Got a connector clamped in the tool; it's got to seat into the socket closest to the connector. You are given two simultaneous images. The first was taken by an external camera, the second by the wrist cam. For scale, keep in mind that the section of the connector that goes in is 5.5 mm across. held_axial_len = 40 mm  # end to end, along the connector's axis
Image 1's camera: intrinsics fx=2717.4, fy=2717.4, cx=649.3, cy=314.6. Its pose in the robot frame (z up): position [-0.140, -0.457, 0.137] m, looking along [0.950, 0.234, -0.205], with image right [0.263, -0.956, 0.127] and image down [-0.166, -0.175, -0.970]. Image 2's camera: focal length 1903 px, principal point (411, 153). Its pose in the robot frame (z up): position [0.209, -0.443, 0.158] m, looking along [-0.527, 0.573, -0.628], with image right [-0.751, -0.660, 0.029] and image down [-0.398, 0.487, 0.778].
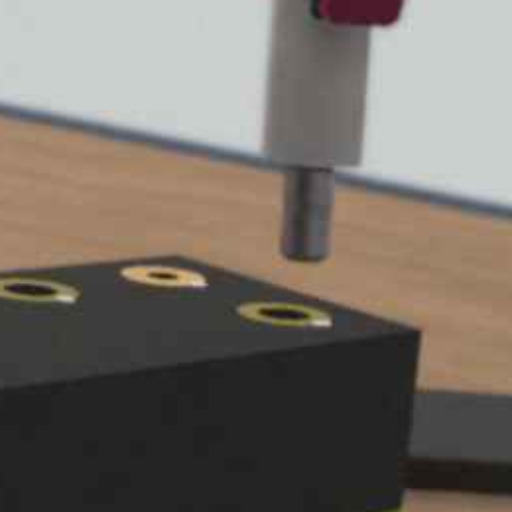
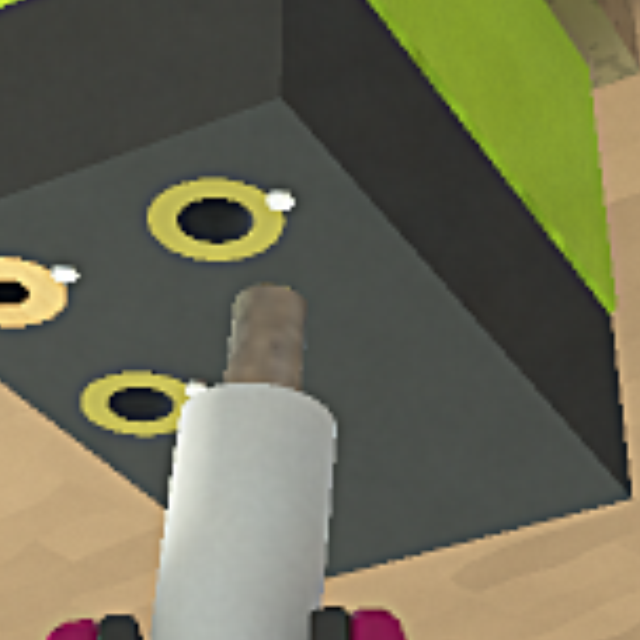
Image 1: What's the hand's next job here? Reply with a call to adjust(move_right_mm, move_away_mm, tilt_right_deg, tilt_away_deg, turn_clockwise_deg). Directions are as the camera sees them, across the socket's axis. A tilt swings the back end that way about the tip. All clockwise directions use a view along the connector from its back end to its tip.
adjust(-1.5, 4.2, 2, -4, 0)
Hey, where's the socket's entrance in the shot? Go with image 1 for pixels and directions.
(284, 314)
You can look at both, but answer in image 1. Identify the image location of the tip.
(303, 260)
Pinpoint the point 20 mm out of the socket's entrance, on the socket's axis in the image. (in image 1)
(302, 140)
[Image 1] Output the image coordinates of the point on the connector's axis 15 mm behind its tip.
(313, 125)
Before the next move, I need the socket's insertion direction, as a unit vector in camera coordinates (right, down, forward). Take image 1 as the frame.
[-0.13, 0.97, 0.20]
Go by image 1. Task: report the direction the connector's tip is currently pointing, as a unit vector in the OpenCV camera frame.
[-0.09, 0.99, 0.14]
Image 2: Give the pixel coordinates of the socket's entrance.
(215, 220)
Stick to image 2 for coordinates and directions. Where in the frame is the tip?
(272, 296)
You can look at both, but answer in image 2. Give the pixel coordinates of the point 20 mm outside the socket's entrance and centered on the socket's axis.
(205, 445)
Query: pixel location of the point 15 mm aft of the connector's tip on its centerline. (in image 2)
(252, 473)
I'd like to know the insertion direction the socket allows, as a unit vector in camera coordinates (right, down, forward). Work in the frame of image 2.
[-0.03, -0.78, 0.63]
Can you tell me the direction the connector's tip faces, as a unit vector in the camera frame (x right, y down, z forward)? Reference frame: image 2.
[0.05, -0.78, 0.62]
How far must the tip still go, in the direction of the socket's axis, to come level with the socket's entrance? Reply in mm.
7 mm
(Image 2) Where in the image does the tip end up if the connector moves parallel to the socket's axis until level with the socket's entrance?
(274, 219)
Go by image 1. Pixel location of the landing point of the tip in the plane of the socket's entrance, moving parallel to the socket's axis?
(297, 324)
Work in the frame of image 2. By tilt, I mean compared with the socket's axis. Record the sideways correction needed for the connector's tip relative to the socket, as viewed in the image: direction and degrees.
Left, 4.2°
